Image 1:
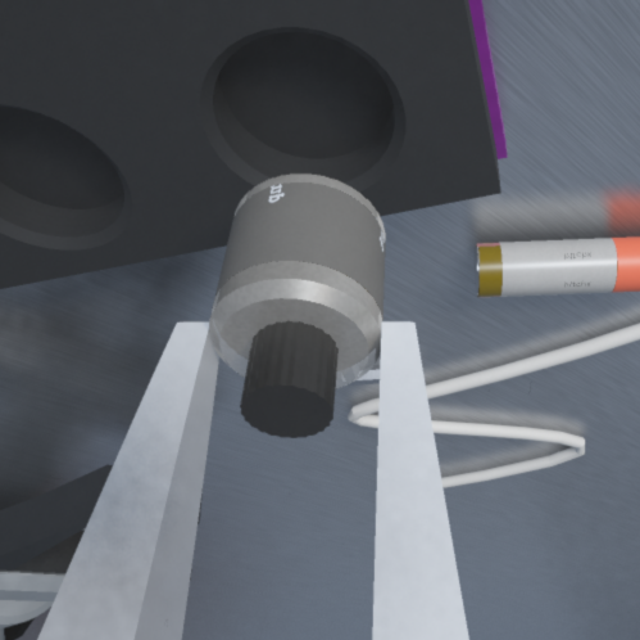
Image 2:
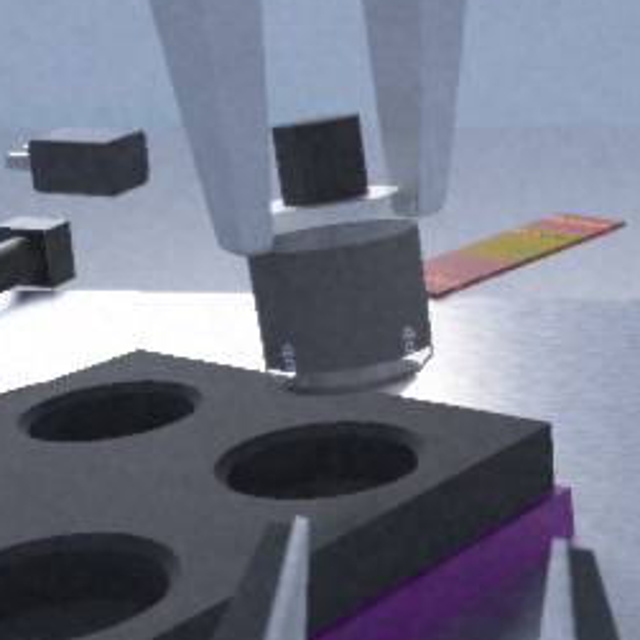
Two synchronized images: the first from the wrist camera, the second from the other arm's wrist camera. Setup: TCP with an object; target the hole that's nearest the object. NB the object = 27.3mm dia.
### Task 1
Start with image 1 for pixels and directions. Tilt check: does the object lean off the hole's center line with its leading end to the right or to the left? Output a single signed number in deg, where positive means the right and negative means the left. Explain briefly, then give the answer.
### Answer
Leading end at (310, 229)
30 mm back along its center line: (294, 356)
If it were straight, that would be at (296, 365)
The difference has a component of 3.7 px to the left
At about 6.42 px/mm, that's 3.7 / 6.42 = 0.6 mm
Its rear end leans asin(0.6 / 30) = 1° that way, so its leading end points to the right
=> 1

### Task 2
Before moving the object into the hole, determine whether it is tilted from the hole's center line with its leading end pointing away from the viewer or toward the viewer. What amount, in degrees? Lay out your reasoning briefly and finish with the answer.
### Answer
If it were straight, the object would be seen about 45° from end-on
It's seen about 41° from end-on
Its rear end leans 45 - 41 = 4° toward the viewer, so its leading end points away from the viewer
=> away, 4 deg

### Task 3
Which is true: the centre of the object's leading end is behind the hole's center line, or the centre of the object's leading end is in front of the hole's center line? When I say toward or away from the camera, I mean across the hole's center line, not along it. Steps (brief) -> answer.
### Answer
Image 1: leading end at (310, 229), hole at (304, 124)
Image 2: leading end at (351, 375), hole at (321, 457)
Let g be the gap along the axis, d the offset away from image 1's camera, and s the offset to the right in image 1
s ≈ 3.3 mm
In image 1 it looks 17.8 mm out along the axis: 0.61 g + 0.79 d - 0.02 s = 17.8
In image 2 it looks 12.7 mm out along the axis: 0.94 g - 0.33 d + 0.12 s = 12.7
Solving: g = 16.5 mm, d = 9.8 mm
=> behind

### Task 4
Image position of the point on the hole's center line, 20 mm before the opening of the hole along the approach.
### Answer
(294, 200)

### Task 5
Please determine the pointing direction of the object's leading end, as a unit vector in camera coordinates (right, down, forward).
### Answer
[0.00, -0.78, 0.62]

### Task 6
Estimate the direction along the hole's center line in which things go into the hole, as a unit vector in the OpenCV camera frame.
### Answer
[0.00, -0.83, 0.56]

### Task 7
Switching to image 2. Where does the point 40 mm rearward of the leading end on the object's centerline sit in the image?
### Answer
(315, 124)

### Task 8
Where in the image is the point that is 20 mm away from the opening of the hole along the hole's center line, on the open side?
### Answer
(309, 345)

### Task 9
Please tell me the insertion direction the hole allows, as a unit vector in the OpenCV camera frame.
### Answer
[0.10, 0.93, 0.36]

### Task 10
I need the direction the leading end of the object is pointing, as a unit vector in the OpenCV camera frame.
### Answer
[0.14, 0.94, 0.30]

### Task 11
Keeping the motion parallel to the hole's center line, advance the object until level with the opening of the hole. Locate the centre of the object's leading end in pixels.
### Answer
(360, 470)

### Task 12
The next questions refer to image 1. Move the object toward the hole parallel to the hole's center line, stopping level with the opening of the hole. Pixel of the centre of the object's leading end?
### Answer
(317, 168)
